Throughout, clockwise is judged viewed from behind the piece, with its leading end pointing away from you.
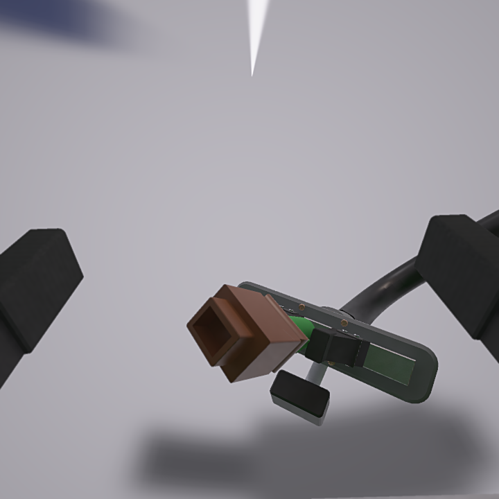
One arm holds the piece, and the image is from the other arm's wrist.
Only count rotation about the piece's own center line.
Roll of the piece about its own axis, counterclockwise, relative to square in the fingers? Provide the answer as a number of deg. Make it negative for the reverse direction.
26

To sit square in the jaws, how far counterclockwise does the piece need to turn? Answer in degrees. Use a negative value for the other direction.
-26

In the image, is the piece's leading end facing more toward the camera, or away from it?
Toward
